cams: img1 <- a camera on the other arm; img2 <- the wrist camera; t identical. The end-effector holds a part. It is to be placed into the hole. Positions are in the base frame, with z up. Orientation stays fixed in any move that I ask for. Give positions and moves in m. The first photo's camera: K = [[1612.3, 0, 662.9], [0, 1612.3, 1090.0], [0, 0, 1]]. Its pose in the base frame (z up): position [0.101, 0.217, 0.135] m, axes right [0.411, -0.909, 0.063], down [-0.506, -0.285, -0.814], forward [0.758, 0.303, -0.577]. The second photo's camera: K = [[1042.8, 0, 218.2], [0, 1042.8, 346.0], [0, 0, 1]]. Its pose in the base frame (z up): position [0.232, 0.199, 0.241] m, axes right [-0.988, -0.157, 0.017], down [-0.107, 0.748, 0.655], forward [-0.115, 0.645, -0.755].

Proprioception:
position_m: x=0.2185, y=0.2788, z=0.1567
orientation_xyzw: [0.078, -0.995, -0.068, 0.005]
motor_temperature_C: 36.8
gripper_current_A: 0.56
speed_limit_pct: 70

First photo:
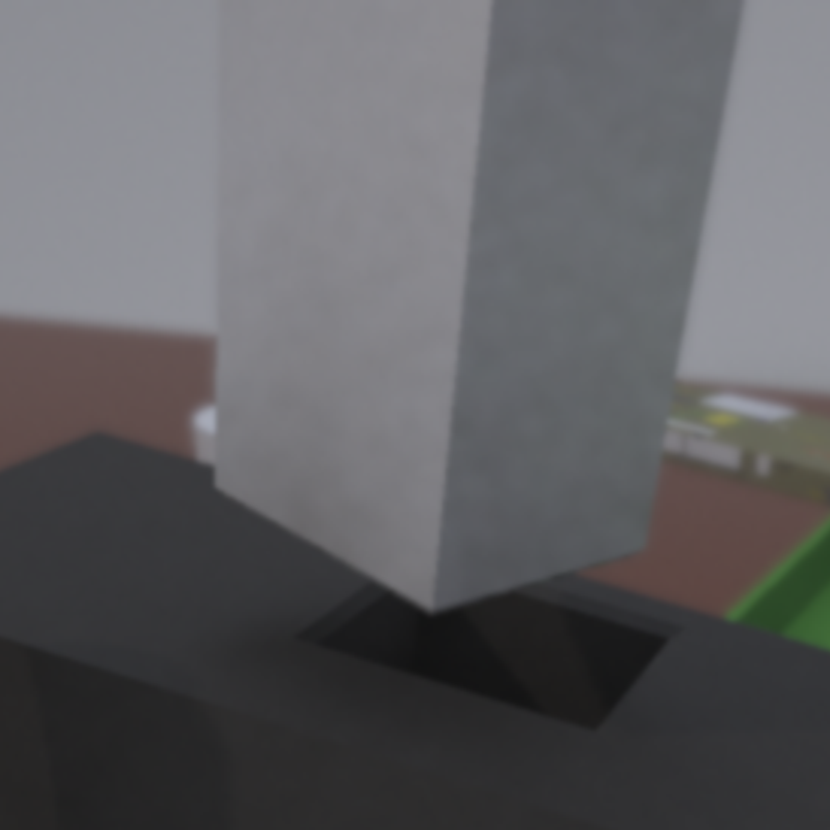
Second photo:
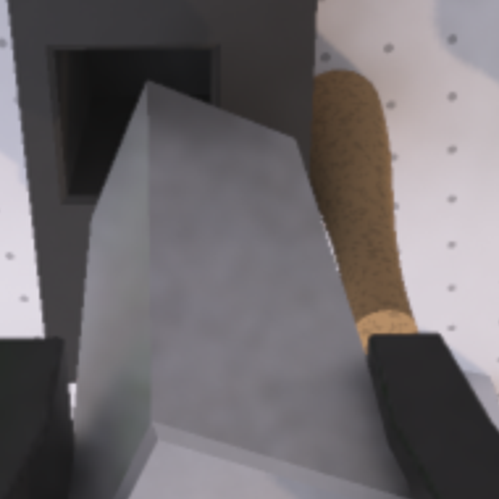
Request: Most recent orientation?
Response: [0.078, -0.995, -0.068, 0.005]

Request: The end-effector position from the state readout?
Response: x=0.2185, y=0.2788, z=0.1567

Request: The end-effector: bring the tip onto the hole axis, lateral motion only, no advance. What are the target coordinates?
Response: x=0.2283, y=0.2760, z=0.1561
